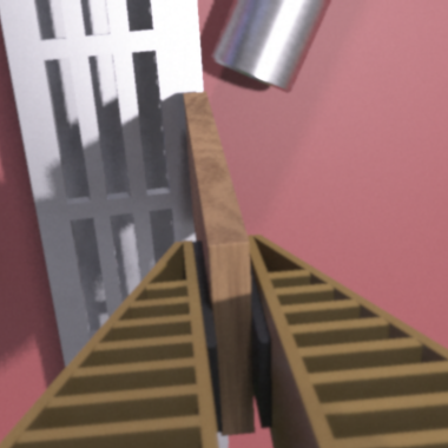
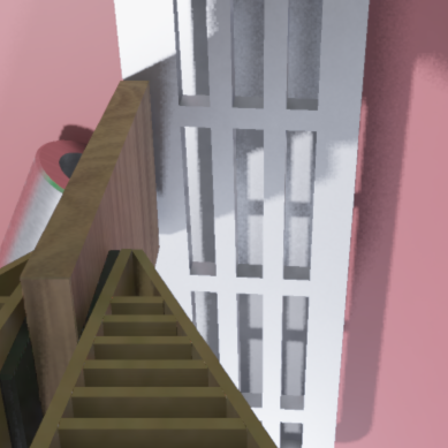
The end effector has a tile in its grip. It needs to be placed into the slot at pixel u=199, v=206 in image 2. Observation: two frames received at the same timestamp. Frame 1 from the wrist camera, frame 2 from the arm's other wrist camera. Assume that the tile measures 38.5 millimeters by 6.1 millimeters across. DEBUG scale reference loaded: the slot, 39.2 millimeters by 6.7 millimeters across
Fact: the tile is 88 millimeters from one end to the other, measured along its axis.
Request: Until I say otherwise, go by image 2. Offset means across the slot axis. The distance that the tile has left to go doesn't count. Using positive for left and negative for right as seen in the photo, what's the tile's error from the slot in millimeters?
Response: +15 mm
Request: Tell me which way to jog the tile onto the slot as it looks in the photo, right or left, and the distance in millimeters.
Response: Right, 15 millimeters
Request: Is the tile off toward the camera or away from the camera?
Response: toward the camera
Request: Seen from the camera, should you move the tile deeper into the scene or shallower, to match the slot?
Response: Deeper
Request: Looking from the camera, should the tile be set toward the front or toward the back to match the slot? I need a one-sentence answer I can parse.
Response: It should be set toward the back.
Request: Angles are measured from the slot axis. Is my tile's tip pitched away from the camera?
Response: Yes.
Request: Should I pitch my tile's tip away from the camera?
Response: No.
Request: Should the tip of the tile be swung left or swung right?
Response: It should be swung right.
